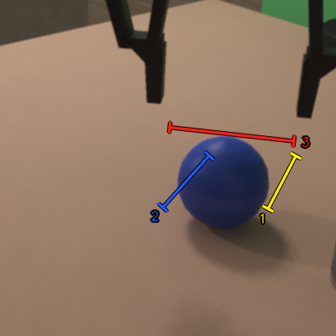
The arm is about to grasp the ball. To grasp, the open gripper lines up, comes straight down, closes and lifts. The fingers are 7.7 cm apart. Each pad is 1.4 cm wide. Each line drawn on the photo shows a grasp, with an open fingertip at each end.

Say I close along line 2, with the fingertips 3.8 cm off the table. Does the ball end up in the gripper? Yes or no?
No
